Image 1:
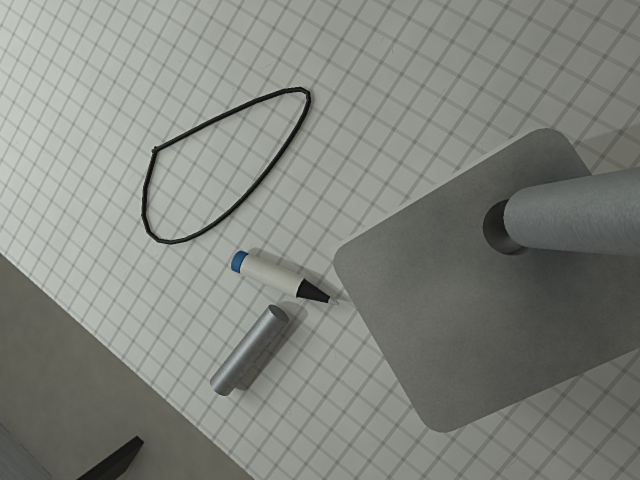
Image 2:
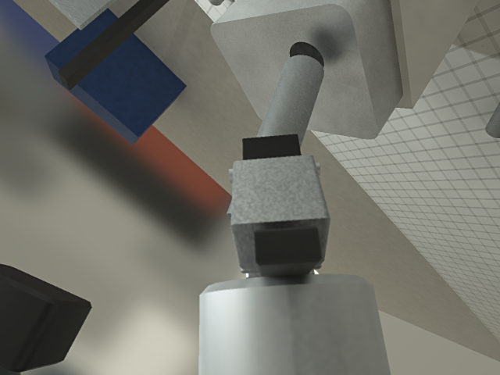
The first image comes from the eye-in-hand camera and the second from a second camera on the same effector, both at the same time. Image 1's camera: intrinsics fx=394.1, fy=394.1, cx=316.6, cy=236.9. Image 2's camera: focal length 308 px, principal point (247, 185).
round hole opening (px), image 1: (513, 227)
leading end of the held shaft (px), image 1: (533, 217)
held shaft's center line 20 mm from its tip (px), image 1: (577, 215)
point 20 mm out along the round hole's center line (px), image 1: (529, 226)
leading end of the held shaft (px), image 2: (303, 71)
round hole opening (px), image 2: (306, 59)
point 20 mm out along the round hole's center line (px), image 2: (284, 86)
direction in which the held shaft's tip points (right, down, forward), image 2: [0.33, -0.88, 0.34]
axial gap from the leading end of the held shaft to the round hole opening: 10 mm
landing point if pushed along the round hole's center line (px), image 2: (314, 58)
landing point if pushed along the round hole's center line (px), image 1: (525, 218)
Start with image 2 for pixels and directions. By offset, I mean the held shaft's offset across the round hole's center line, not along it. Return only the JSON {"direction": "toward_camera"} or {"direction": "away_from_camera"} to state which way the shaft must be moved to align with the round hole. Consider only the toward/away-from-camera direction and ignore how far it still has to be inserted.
{"direction": "away_from_camera"}
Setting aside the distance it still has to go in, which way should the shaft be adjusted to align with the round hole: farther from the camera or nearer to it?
Farther
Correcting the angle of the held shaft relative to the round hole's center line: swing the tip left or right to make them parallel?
right
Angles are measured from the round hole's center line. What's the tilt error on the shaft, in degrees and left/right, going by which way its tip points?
15.0° left
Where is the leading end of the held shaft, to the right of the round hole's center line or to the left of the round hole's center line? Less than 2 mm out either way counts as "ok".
right
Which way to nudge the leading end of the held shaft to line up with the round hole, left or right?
left
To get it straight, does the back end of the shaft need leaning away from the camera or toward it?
Away from the camera
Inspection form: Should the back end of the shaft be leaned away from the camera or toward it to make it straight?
The back end should be leaned 5.3° away from the camera.
